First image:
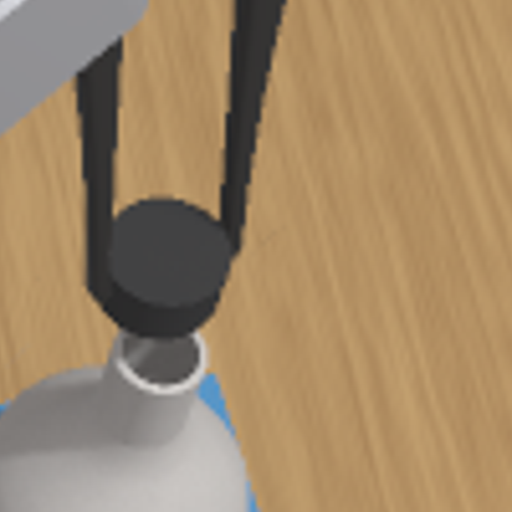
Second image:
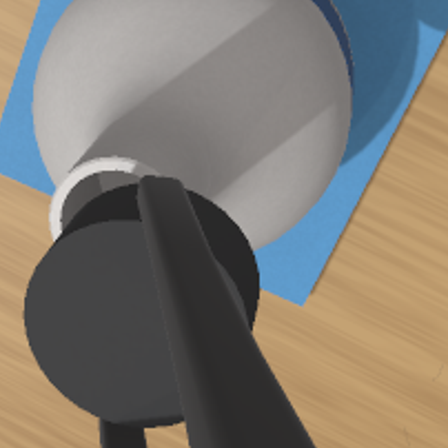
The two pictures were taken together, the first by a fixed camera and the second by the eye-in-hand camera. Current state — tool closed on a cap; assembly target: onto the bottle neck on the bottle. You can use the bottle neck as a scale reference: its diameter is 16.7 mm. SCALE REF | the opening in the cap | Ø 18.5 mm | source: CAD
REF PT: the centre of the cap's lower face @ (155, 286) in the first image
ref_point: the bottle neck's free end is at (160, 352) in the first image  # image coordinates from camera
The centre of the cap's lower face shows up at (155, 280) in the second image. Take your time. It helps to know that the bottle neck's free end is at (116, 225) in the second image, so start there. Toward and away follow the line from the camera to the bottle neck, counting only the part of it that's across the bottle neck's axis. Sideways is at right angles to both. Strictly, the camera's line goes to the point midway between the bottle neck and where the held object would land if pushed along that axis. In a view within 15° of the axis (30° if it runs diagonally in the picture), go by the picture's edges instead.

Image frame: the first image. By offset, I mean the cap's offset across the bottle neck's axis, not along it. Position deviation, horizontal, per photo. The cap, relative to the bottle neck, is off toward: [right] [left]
Left
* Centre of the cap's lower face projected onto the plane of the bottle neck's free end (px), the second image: (173, 240)
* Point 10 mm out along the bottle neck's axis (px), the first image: (171, 322)
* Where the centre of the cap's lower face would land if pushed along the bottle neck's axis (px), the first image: (144, 320)
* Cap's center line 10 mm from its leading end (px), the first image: (165, 256)
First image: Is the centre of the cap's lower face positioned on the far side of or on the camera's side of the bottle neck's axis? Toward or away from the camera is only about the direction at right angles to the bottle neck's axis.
Far side
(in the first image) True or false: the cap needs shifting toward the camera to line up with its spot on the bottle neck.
True
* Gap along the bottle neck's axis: 11.3 mm
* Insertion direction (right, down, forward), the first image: [0.02, 0.48, 0.88]
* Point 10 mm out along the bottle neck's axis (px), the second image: (95, 258)
